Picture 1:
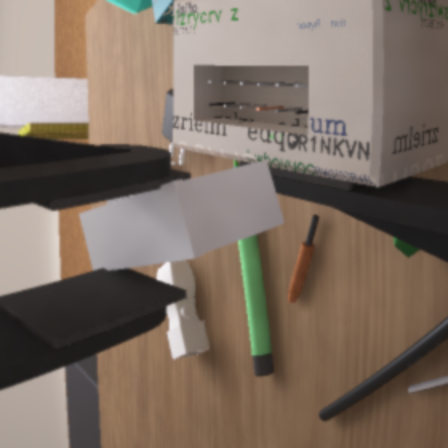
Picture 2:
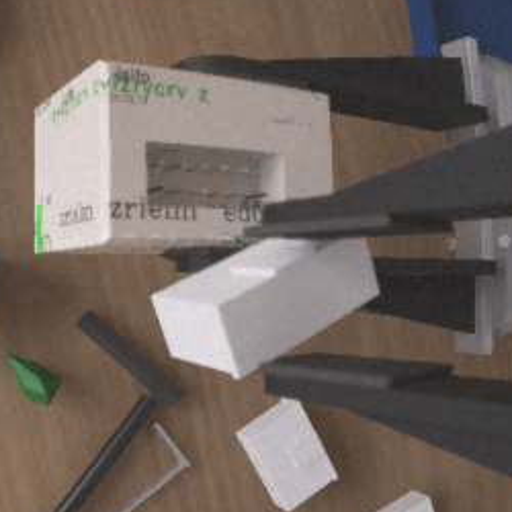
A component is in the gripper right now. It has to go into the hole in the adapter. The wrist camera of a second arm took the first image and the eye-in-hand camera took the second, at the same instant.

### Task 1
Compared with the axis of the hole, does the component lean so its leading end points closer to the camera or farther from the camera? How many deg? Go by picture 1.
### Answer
1 degree farther
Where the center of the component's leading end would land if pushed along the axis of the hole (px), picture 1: (237,203)
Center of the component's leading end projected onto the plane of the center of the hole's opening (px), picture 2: (215,290)
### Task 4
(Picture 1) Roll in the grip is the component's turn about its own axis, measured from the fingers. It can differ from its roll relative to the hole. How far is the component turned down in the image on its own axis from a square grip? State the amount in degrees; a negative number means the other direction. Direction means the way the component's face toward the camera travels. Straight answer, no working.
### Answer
-22
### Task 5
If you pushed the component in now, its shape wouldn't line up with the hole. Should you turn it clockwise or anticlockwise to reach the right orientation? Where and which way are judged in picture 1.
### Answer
Turn it clockwise.
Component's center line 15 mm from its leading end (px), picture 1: (171,221)
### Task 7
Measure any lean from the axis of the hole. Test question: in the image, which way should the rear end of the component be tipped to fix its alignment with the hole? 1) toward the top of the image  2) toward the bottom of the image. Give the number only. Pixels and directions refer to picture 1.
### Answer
1
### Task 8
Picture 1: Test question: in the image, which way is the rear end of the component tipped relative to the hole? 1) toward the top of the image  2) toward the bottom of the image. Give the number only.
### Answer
2
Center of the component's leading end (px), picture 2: (229,290)
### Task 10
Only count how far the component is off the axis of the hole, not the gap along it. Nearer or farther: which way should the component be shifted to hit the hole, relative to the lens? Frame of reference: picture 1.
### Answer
Nearer
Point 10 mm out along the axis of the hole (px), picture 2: (242,172)
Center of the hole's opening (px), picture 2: (219,177)
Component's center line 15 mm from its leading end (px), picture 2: (269,295)
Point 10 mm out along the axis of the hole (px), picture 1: (214,98)
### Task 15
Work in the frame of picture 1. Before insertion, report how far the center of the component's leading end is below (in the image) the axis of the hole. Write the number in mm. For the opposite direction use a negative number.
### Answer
+26.0
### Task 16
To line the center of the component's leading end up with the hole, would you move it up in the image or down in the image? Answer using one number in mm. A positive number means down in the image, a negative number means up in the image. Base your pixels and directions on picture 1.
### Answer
-26.0
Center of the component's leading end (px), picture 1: (219,207)
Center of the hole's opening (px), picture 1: (245,96)
